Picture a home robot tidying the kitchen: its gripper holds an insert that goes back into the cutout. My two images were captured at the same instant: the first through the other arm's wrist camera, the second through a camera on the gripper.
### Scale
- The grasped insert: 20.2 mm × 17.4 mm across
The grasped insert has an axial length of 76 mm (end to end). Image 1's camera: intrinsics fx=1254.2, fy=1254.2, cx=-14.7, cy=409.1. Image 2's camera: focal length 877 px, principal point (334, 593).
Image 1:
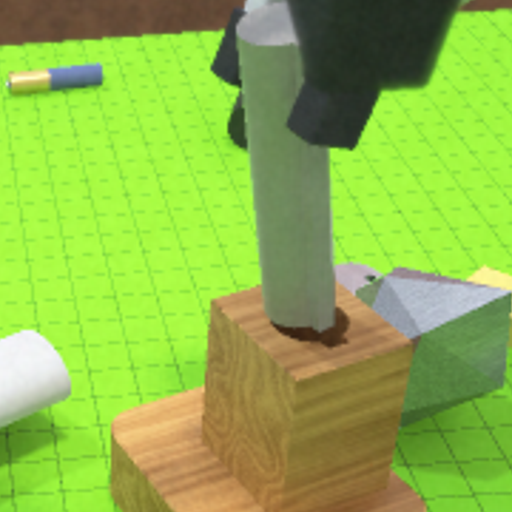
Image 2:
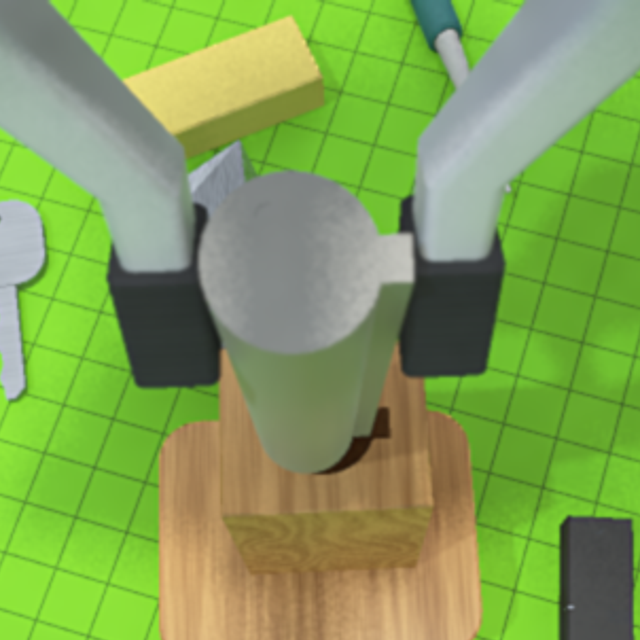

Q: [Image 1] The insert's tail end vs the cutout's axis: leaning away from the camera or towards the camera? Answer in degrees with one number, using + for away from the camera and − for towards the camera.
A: -8
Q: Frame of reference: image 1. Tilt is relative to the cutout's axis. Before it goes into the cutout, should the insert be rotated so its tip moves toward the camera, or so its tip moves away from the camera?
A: It should be rotated so its tip moves toward the camera.
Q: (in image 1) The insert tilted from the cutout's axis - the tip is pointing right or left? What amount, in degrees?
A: right, 8°
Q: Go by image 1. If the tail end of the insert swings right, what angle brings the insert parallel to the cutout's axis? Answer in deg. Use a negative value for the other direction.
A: 8
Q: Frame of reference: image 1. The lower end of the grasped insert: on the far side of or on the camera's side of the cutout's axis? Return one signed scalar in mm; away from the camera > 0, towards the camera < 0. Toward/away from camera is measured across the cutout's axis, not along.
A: 1.8
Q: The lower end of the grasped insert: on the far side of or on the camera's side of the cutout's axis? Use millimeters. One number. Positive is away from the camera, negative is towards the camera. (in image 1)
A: 1.8
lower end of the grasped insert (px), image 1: (299, 304)
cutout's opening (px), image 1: (309, 319)
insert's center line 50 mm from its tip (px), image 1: (287, 131)
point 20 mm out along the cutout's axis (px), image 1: (318, 249)
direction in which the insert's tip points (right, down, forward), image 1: [0.22, 0.70, 0.68]
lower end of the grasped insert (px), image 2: (305, 425)
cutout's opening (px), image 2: (323, 425)
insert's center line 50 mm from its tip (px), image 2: (298, 343)
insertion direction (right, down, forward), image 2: [0.02, 0.21, 0.98]
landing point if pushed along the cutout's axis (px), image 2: (306, 432)
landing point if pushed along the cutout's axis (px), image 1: (298, 314)
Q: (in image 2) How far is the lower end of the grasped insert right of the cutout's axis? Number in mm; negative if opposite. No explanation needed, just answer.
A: -3.3
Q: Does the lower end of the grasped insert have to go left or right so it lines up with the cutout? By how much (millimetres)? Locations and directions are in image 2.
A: right, 3.3 mm
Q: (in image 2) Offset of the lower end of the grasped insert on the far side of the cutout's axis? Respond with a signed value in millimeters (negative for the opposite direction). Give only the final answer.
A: -0.9
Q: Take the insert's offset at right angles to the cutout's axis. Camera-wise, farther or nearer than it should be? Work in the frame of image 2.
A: Nearer
